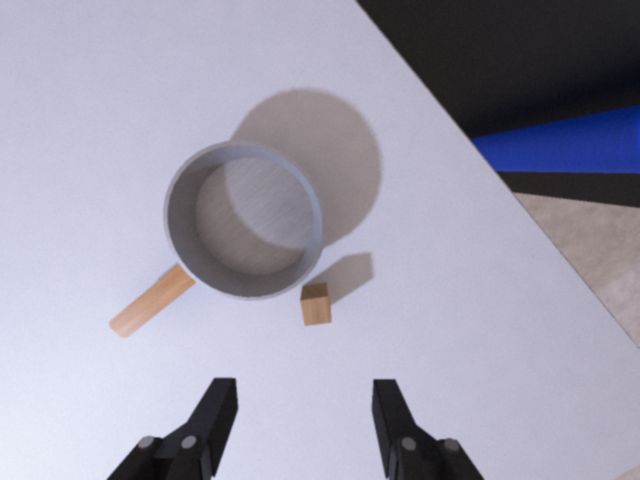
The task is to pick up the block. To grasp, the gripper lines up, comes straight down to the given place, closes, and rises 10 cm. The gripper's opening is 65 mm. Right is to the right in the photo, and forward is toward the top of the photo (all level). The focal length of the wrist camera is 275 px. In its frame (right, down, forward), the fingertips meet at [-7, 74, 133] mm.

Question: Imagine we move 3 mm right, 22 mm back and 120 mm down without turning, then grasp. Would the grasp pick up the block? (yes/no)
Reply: yes

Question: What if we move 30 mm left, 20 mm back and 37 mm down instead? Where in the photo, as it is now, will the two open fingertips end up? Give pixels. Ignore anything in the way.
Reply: [210, 373] and [313, 374]

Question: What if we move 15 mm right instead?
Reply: [269, 393] and [403, 394]

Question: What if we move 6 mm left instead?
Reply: [225, 393] and [360, 394]

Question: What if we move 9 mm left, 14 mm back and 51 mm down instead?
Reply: [248, 350] and [344, 350]

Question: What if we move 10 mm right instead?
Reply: [257, 393] and [392, 394]

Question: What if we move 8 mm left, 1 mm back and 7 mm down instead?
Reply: [226, 384] and [353, 385]

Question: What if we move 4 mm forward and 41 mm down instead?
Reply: [256, 336] and [360, 336]
